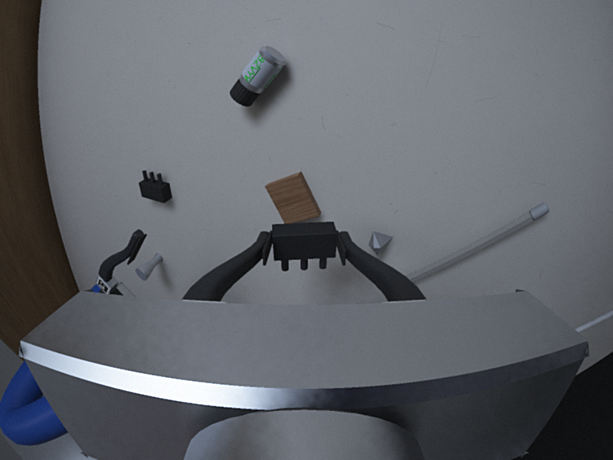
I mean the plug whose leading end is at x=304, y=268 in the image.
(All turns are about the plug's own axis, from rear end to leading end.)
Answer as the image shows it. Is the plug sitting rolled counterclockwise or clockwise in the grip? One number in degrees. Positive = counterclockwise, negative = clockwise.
5
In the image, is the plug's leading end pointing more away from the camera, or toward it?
Away
